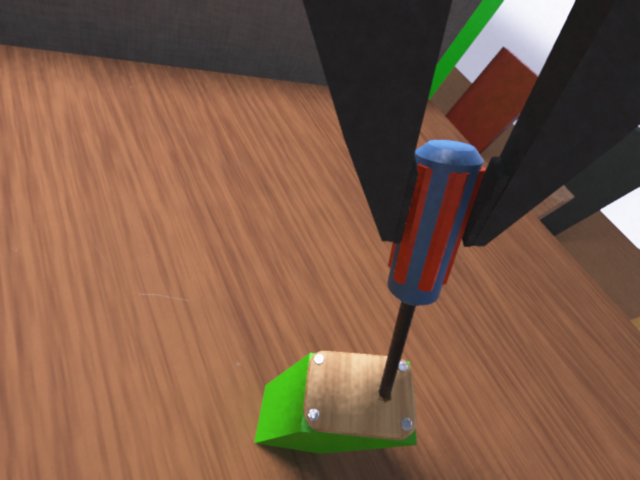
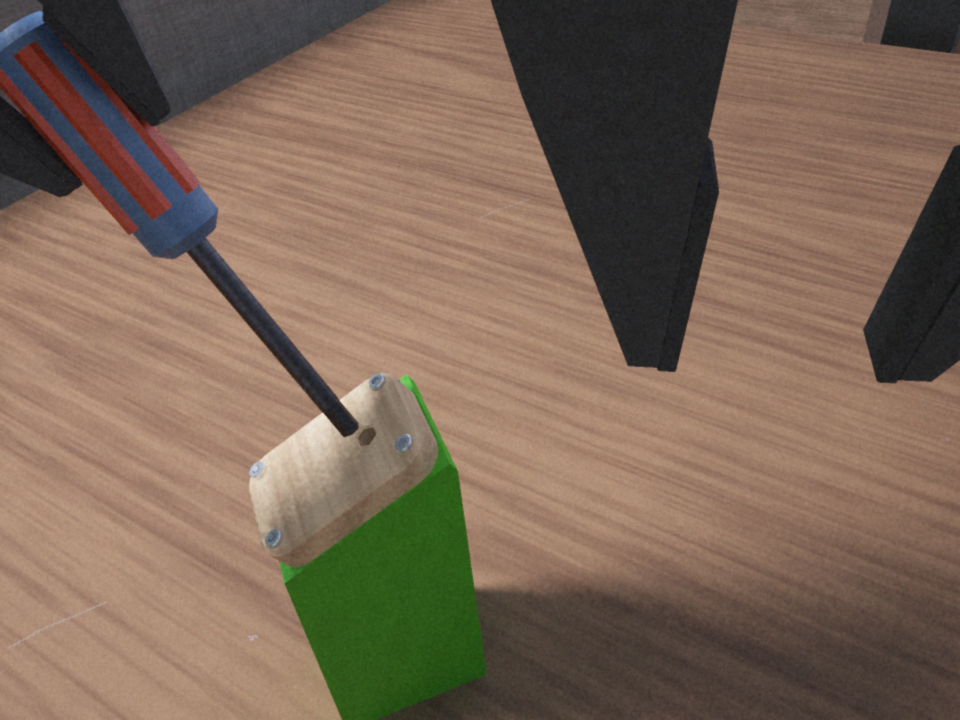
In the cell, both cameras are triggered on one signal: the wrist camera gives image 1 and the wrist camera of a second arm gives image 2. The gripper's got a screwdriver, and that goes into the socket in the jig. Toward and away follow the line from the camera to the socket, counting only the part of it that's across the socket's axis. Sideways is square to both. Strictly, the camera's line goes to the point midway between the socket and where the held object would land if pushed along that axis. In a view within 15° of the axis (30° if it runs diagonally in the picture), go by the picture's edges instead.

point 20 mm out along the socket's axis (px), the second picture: (320, 398)
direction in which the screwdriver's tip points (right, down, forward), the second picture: [0.53, 0.74, 0.42]
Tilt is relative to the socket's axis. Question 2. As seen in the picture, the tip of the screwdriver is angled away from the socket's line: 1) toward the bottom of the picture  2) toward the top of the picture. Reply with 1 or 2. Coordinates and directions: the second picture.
1
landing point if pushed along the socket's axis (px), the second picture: (363, 440)
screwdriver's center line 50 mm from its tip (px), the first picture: (404, 318)
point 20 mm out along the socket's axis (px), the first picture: (390, 384)
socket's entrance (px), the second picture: (365, 435)
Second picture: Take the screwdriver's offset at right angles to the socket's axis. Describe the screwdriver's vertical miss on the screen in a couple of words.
Too far down
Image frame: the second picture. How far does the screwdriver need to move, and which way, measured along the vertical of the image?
1.4 mm toward the top
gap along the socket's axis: 5.4 mm
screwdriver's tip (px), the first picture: (384, 394)
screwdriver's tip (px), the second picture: (351, 430)
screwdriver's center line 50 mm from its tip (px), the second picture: (229, 285)
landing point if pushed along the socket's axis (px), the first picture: (382, 396)
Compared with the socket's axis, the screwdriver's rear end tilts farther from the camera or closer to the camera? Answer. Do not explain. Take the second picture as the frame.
farther
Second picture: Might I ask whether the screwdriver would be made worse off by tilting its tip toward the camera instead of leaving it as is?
Yes
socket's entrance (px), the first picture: (384, 395)
